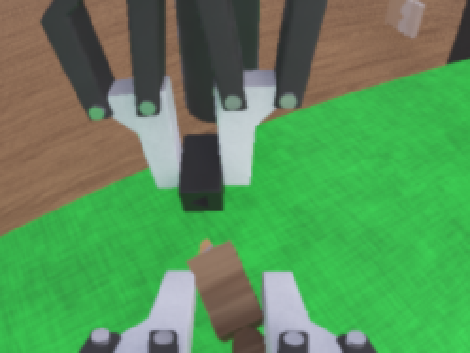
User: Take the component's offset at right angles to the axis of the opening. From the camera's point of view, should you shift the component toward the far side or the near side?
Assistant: The near side
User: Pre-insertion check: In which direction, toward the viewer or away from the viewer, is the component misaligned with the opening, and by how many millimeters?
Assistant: Away from the viewer, 2.9 mm
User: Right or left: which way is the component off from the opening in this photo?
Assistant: It's off to the right.
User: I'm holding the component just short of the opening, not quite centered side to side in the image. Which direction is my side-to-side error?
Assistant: Rightward.
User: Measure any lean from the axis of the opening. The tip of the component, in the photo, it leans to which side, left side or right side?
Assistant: left
